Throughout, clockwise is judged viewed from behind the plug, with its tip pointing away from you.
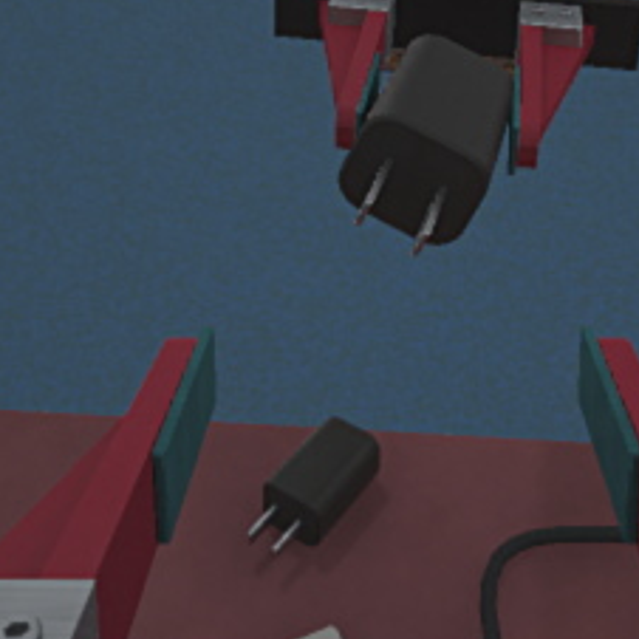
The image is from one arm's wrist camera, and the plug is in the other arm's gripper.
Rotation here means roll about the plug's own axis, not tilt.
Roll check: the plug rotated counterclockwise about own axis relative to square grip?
Yes
